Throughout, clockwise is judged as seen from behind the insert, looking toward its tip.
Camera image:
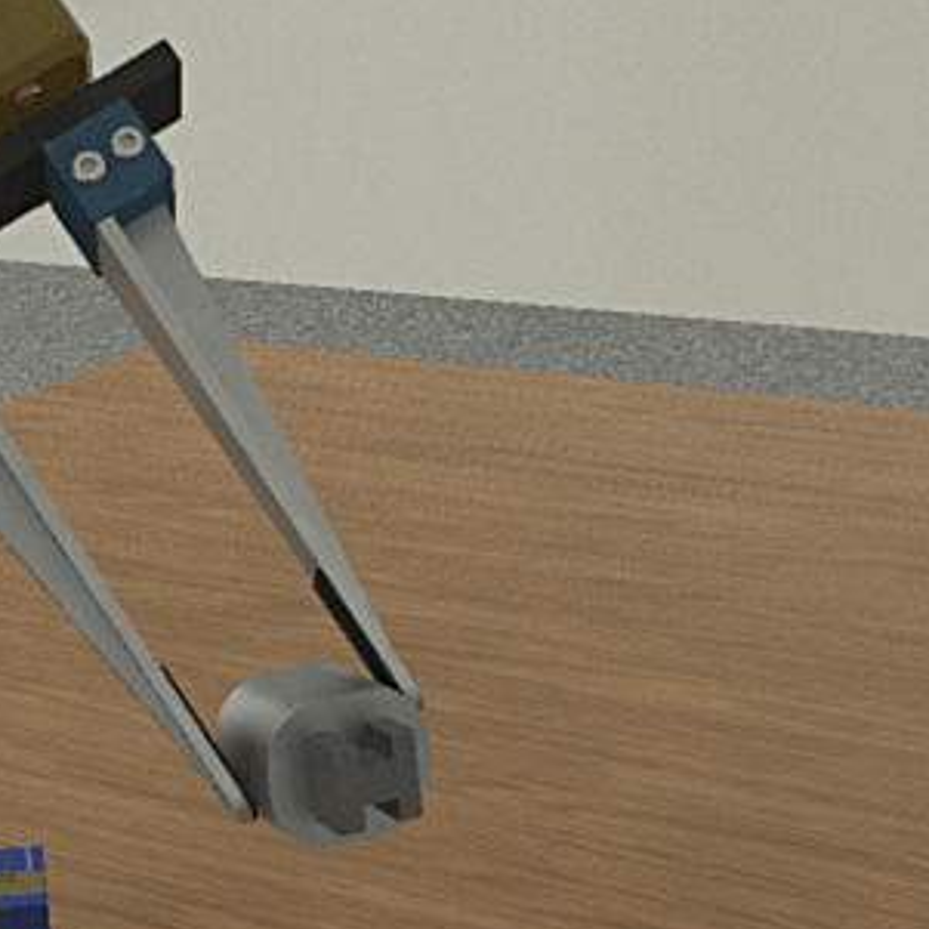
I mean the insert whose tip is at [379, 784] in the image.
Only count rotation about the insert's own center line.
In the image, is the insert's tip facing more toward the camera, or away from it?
Toward

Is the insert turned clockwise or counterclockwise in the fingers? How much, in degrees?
21° counterclockwise
